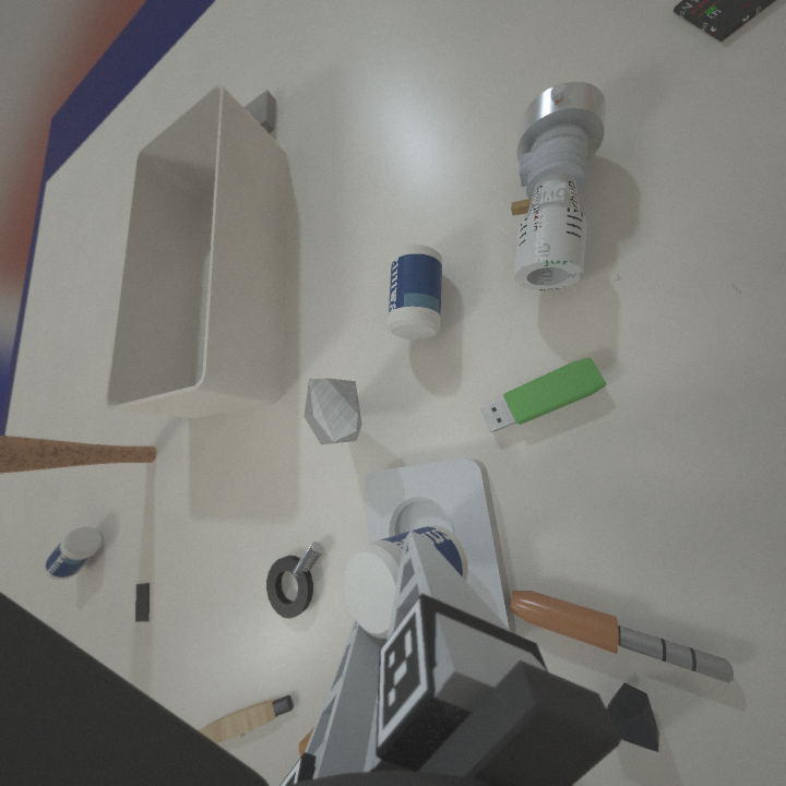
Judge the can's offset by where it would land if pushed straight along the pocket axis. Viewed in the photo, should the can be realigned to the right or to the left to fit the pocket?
Left
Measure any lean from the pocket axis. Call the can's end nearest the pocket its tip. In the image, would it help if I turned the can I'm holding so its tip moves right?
No
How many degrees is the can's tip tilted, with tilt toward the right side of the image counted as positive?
12°
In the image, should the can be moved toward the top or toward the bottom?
Top
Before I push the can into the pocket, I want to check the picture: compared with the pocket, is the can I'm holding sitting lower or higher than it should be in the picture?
lower
